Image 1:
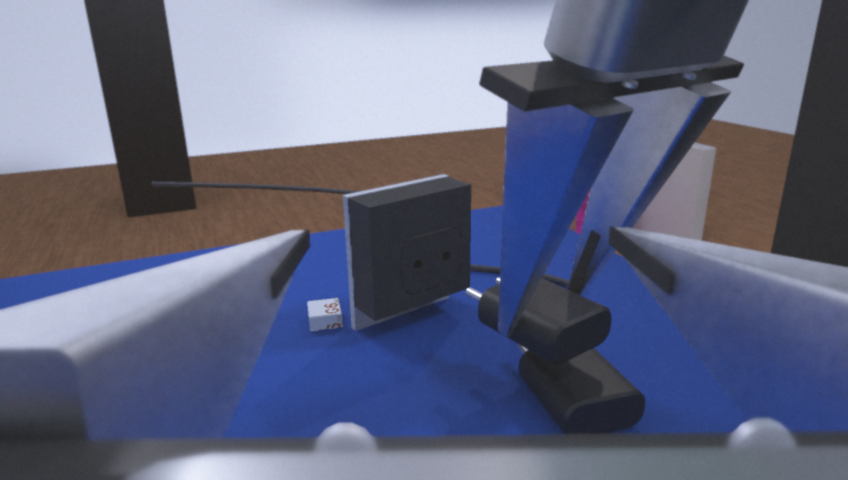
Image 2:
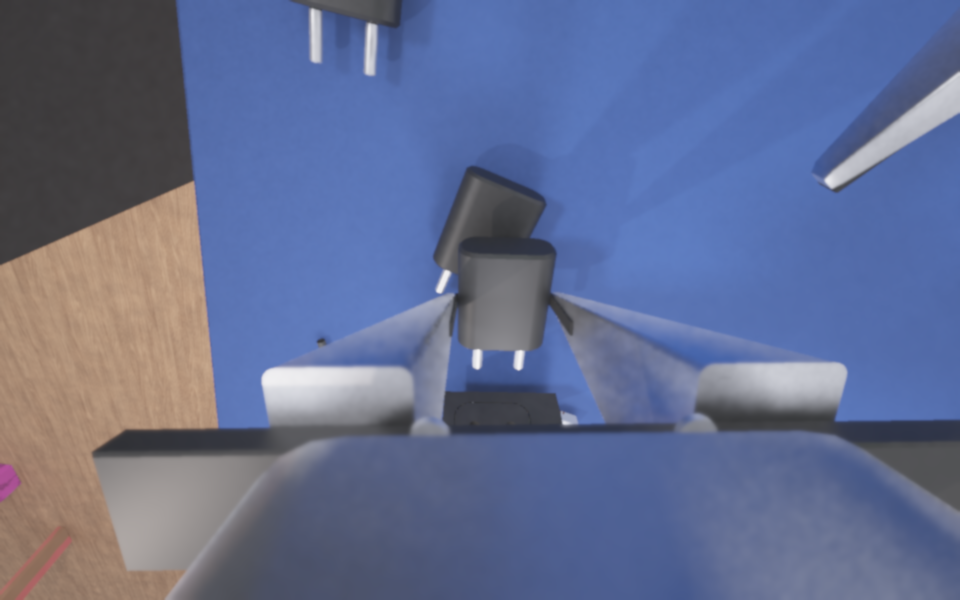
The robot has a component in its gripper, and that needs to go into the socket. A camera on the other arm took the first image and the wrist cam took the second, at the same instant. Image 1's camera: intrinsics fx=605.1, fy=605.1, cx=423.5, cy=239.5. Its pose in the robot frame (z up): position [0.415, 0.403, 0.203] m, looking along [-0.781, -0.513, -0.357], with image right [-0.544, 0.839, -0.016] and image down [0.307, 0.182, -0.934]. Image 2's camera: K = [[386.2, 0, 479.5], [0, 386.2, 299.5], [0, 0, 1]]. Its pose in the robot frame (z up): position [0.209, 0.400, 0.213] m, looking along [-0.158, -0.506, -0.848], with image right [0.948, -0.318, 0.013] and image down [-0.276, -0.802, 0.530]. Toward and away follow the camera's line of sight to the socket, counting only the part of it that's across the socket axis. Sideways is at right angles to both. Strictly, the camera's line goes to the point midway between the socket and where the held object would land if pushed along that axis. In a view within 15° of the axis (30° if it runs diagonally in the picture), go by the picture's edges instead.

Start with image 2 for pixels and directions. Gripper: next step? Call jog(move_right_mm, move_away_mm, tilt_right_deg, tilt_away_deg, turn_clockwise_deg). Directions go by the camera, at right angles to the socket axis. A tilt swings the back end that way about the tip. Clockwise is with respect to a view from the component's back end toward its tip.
jog(0.0, 0.0, 0, 0, 0)

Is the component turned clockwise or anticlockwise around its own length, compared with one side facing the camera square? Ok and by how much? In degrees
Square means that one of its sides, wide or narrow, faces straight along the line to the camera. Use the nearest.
6 deg anticlockwise

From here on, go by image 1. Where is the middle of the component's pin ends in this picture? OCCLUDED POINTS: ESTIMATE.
(483, 286)

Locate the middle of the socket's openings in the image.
(432, 260)

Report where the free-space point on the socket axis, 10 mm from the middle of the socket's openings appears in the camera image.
(444, 266)

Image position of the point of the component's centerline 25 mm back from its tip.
(520, 304)

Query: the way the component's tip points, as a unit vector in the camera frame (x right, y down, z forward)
[-0.59, -0.28, 0.76]

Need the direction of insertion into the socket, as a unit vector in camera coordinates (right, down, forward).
[-0.59, -0.28, 0.76]

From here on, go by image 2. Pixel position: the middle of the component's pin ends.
(497, 366)

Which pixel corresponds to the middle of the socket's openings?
(492, 425)

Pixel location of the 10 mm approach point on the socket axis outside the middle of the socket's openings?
(493, 412)

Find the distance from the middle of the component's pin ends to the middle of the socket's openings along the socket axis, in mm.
40.6

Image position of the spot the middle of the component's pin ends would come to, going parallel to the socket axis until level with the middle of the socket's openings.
(492, 425)

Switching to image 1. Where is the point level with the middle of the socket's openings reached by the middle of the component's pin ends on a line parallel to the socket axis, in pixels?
(432, 260)
